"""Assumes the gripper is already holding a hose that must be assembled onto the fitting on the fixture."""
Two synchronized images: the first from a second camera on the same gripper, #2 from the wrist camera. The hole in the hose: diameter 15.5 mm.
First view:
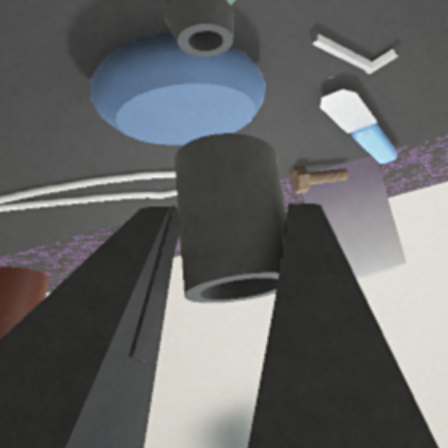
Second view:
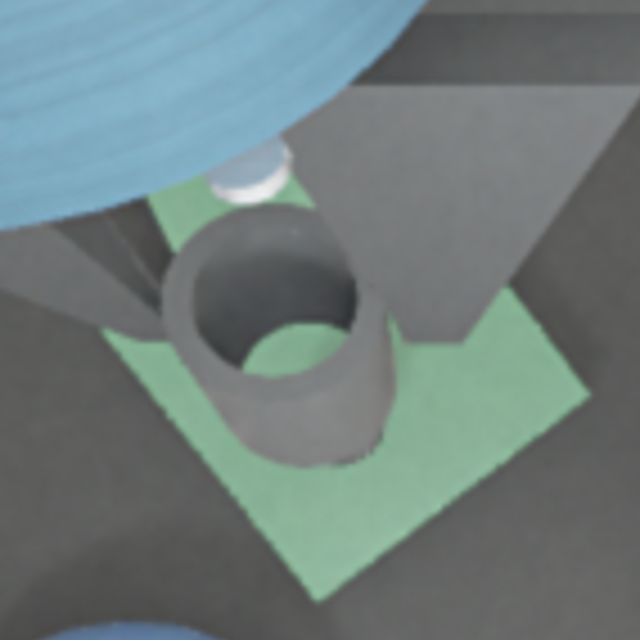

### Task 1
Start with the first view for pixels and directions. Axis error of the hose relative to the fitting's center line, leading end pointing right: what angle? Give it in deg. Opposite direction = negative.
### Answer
6

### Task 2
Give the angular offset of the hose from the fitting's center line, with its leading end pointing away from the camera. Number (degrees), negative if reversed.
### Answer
10

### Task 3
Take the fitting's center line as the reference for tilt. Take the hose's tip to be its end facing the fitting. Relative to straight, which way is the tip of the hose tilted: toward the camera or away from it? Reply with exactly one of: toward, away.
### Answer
away
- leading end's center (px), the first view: (227, 159)
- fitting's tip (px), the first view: (206, 41)
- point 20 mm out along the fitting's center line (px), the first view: (226, 123)
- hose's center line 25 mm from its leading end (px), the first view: (240, 271)
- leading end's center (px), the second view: (308, 384)
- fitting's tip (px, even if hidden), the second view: (331, 409)
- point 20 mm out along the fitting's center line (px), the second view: (323, 399)
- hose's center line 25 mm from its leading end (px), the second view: (280, 312)
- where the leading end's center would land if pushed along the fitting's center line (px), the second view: (321, 401)
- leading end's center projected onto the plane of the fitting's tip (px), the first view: (197, 39)
